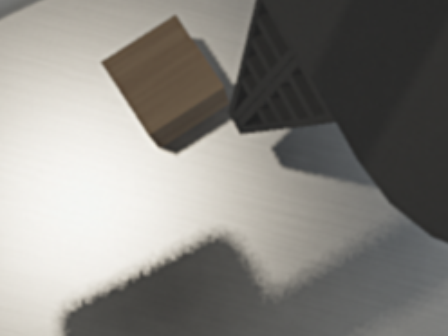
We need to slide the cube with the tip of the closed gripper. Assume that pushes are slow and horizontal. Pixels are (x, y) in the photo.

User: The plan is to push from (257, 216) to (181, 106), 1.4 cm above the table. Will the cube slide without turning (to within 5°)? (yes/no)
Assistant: yes
